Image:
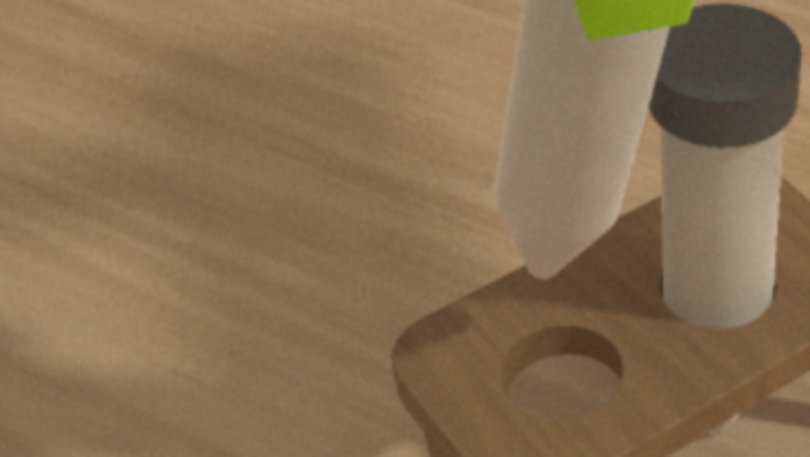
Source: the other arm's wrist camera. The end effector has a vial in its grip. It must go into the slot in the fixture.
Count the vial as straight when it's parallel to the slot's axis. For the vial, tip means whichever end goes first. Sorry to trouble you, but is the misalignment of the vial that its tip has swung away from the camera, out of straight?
Yes

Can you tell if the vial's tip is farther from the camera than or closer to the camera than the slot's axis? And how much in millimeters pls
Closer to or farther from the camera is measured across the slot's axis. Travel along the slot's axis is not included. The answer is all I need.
7 mm farther

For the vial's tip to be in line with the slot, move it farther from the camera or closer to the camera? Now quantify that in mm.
7 mm closer

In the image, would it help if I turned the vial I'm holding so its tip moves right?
Yes

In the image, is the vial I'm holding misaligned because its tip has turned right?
No
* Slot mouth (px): (562, 371)
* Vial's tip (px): (542, 266)
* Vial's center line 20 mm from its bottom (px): (564, 162)
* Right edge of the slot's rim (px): (622, 364)
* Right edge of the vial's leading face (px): (556, 267)
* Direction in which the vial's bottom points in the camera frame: [-0.23, 0.58, 0.78]
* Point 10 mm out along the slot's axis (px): (557, 322)
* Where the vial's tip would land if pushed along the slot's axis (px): (549, 335)
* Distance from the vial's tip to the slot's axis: 7 mm
